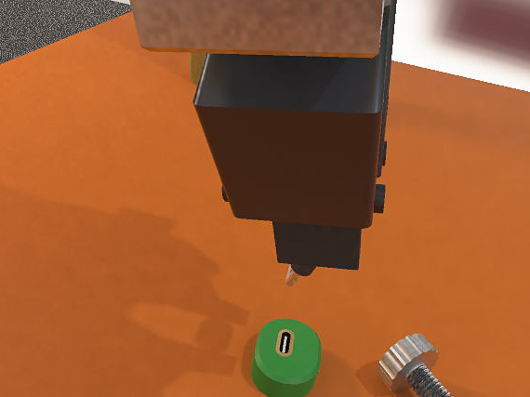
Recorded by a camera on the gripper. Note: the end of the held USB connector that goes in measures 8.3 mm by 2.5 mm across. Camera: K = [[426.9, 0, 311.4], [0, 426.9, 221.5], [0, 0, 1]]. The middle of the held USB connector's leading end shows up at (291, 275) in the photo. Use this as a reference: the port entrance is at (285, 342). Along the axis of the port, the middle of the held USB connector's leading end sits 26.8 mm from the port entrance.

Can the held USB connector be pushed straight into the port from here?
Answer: Not yet. Swing the held USB connector's top 15.8° to the left and 7.2° further from the camera, pivoting on its lower end. Roll it 2.8° anticlockwise, as seen from its top. Move the held USB connector 3.2 mm to the right and 1.4 mm further from the camera. Then guide it straight in.
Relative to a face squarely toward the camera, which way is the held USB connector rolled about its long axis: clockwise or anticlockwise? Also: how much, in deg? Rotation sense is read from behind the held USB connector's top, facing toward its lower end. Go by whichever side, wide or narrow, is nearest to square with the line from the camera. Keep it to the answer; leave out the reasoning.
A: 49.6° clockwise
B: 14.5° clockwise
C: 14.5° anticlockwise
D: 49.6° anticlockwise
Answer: C
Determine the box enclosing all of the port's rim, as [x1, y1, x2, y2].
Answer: [279, 332, 290, 353]
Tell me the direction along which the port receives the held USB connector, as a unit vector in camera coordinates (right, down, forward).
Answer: [-0.22, 0.83, 0.51]
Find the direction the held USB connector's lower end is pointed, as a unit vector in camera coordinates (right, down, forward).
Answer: [-0.46, 0.66, 0.59]
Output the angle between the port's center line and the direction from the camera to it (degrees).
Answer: 43.1°
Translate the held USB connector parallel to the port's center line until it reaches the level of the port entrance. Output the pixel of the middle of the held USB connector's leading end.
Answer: (274, 343)
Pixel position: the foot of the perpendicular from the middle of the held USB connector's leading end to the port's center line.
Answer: (303, 275)
